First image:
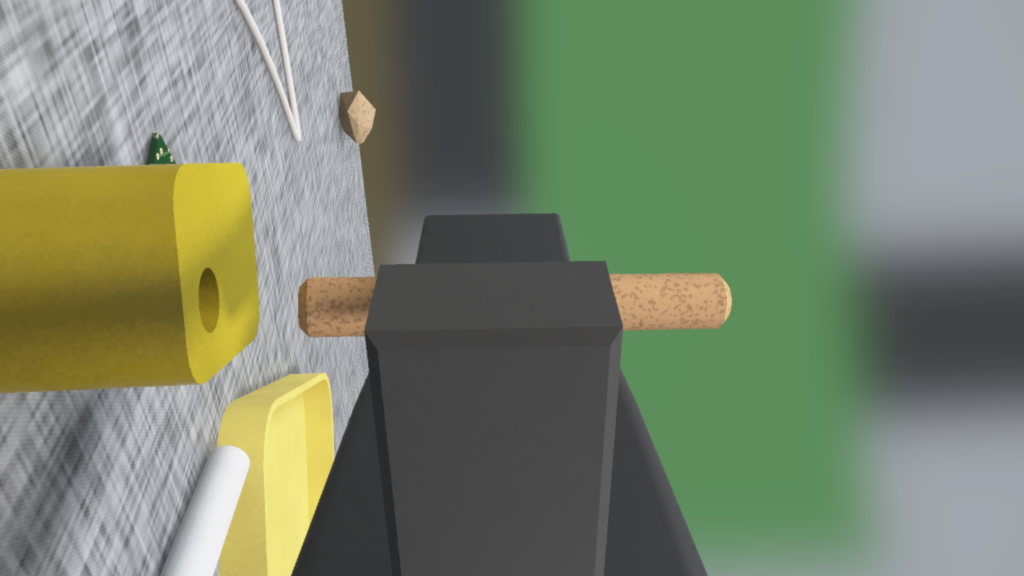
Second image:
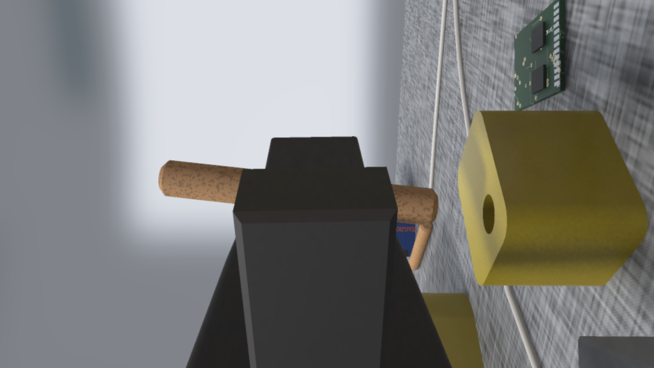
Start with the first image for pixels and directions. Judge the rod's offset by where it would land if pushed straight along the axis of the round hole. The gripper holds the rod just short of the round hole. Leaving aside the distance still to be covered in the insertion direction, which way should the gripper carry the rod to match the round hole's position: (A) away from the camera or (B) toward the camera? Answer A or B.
B

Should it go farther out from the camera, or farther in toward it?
Farther in toward the camera, 1.0 mm.

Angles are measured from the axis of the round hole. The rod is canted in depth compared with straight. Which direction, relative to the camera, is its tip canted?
Toward the camera

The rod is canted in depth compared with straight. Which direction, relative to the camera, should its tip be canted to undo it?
Away from the camera

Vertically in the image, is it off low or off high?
Low

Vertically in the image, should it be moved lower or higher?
Higher
